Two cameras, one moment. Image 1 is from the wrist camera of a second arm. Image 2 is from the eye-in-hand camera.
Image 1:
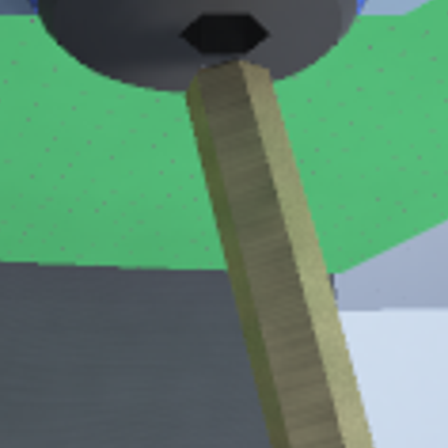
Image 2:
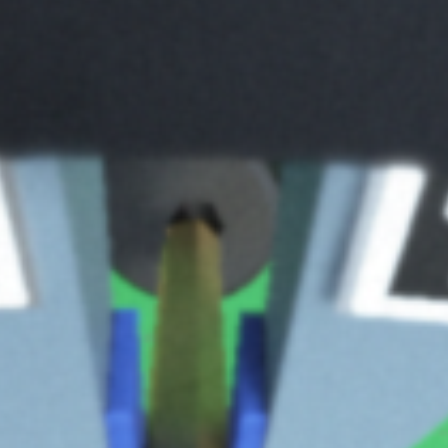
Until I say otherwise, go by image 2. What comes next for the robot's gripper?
Swing the held driver bit's rear end 13 degrees to the left, pivoting on its tip. Roll it 14 degrees clockwise, as seen from its rear end. Move the held driver bit 2.1 mm toward the top of the picture. Then slide it straight in.
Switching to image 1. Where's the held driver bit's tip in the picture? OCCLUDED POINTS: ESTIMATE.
[224, 78]
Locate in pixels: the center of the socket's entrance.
[224, 34]
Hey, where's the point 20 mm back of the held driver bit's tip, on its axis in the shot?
[271, 252]
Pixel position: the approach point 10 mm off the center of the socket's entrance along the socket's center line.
[226, 118]
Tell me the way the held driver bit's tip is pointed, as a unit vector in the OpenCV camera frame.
[-0.22, -0.90, 0.38]
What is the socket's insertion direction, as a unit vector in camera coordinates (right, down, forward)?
[0.00, -0.92, 0.38]
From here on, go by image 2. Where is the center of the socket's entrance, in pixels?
[196, 224]
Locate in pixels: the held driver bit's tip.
[190, 243]
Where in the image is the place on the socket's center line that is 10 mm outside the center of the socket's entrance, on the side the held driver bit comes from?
[182, 242]
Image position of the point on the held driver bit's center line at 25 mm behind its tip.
[189, 296]
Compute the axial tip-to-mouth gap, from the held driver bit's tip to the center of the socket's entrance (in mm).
4.2 mm
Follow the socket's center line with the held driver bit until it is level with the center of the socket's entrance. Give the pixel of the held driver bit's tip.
[196, 236]
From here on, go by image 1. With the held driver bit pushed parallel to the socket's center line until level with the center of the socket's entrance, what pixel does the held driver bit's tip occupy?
[224, 44]
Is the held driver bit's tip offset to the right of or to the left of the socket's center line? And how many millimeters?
Left, 0.1 mm
